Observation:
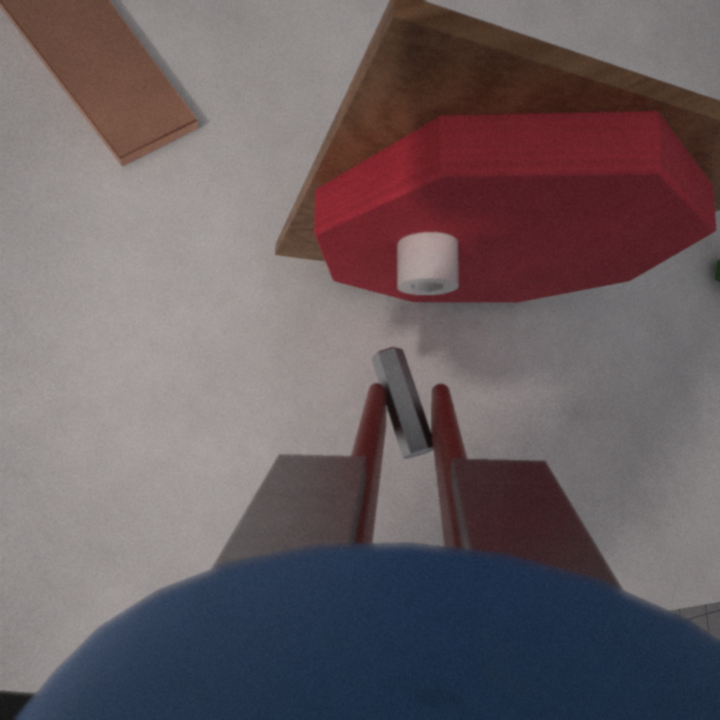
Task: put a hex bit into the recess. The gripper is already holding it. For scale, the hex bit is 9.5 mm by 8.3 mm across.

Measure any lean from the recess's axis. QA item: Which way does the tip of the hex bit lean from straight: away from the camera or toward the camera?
The tip leans 9° away from the camera.
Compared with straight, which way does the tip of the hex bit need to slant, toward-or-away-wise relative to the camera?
Toward the camera
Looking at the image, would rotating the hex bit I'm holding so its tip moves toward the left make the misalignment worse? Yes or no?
Yes
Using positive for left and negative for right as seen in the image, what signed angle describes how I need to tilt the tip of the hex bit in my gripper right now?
-18°
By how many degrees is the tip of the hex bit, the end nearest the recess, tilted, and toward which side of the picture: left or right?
18° to the left
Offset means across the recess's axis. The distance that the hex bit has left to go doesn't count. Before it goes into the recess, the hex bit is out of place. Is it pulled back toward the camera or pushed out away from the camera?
Pushed out
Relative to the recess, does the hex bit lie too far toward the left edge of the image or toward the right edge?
It lies too far toward the left edge.
